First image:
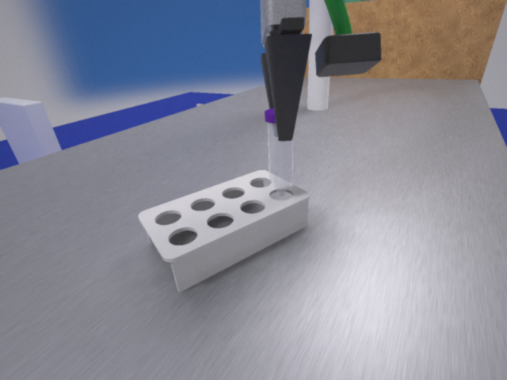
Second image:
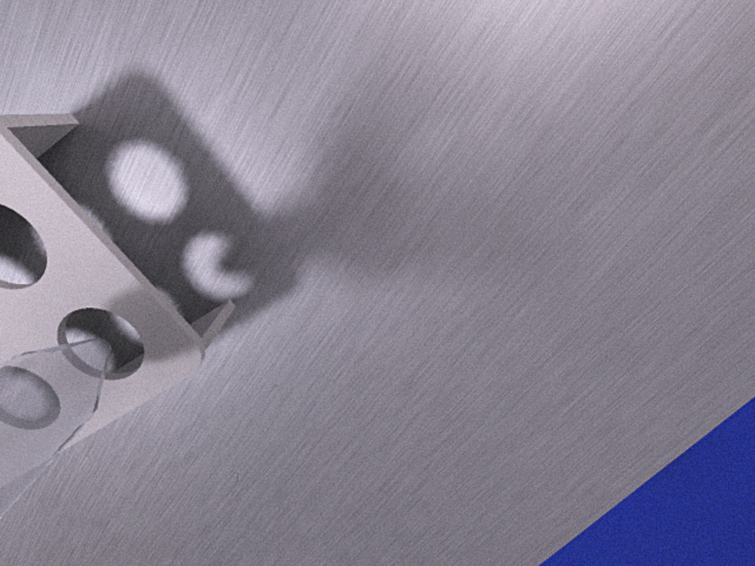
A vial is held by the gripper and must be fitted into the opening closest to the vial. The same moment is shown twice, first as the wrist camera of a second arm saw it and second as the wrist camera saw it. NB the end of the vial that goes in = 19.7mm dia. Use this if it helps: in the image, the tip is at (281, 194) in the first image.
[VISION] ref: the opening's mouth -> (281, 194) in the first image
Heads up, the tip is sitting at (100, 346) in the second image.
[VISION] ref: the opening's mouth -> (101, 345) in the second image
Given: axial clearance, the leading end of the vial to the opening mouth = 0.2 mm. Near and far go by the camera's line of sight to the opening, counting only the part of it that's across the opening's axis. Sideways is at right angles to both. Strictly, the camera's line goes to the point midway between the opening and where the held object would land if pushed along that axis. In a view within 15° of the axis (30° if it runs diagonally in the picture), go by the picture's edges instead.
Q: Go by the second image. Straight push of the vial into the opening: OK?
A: Yes. It's lined up and straight, so guide it straight in.
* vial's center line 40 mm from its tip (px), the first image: (280, 151)
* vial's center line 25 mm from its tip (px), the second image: (22, 415)
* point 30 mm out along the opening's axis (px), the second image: (1, 432)
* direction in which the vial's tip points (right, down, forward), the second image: [-0.01, -0.39, 0.92]
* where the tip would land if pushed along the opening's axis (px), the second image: (101, 346)
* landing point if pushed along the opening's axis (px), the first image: (281, 194)
